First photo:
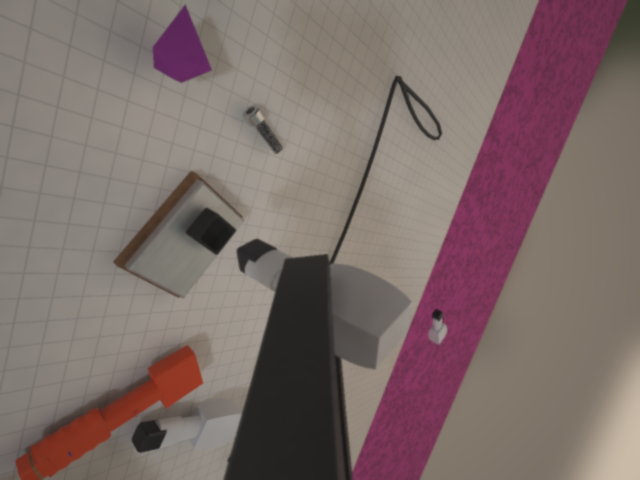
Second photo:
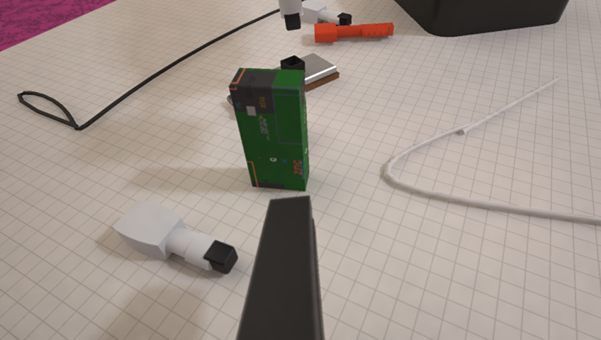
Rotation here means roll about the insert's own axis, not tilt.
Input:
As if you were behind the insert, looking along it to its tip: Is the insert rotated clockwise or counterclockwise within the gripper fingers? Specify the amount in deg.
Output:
clockwise, 9.0°

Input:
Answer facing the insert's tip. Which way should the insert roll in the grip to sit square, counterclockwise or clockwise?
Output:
clockwise

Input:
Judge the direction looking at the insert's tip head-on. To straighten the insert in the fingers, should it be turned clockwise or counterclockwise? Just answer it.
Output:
clockwise

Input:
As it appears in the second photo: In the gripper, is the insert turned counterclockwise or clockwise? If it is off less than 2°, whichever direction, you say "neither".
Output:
clockwise
